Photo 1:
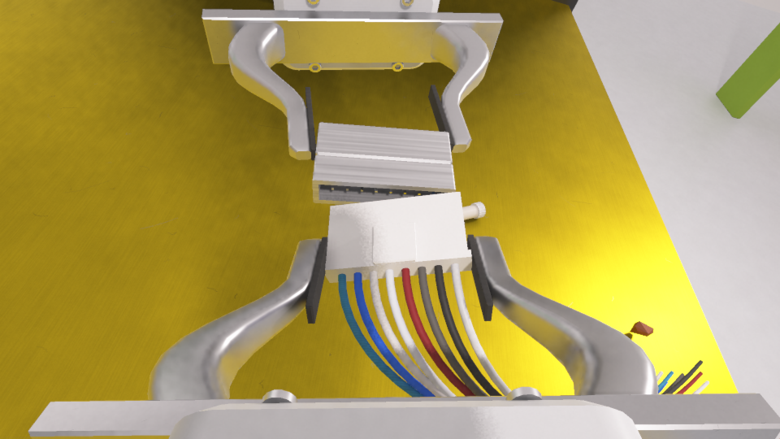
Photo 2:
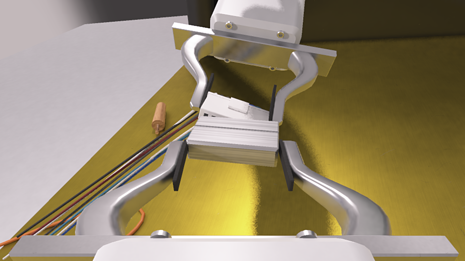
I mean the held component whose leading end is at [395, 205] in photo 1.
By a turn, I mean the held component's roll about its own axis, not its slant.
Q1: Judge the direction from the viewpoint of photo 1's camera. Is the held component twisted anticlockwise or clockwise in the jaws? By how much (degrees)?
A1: anticlockwise, 8 degrees
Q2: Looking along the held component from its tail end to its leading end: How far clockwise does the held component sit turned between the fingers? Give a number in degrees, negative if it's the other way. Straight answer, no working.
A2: -8
